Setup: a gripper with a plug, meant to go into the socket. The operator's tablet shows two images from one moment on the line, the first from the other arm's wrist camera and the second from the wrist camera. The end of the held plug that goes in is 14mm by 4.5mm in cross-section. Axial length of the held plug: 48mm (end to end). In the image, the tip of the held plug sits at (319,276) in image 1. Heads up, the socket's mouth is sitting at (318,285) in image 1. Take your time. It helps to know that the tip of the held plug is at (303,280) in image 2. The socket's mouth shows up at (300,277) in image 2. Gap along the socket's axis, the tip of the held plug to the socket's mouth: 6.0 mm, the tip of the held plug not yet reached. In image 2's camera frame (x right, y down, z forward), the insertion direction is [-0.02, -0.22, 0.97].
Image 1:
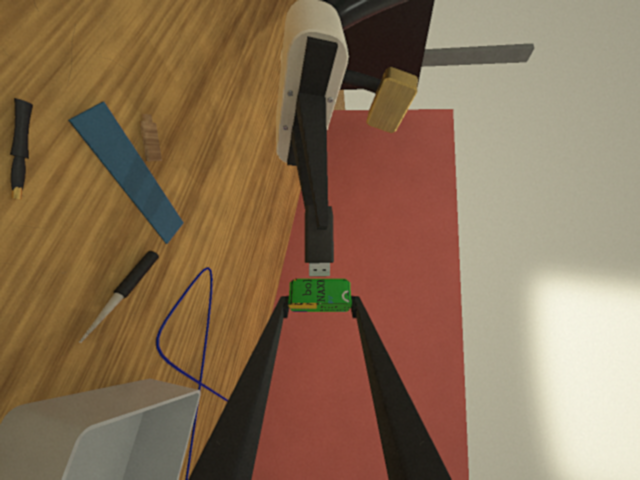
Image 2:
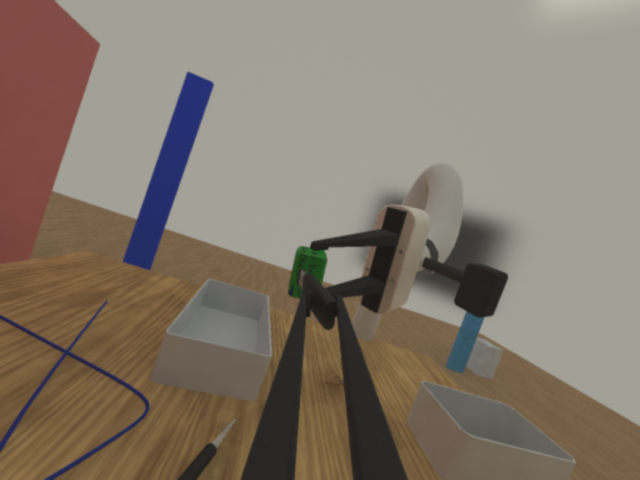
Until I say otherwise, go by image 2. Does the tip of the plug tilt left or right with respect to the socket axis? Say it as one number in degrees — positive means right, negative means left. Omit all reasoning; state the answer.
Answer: -22
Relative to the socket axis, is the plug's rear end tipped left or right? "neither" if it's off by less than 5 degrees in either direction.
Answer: Right
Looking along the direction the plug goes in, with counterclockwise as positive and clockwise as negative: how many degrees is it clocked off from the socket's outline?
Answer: 8°
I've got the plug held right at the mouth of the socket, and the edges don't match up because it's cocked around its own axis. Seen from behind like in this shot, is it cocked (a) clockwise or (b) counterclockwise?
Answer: b
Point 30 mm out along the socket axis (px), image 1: (318,245)
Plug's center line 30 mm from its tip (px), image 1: (319,232)
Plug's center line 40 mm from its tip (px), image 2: (324,308)
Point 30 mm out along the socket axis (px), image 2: (298,294)
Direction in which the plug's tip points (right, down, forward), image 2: [-0.38, -0.29, 0.88]
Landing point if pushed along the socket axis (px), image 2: (303,277)
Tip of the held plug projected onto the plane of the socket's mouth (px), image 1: (319,284)
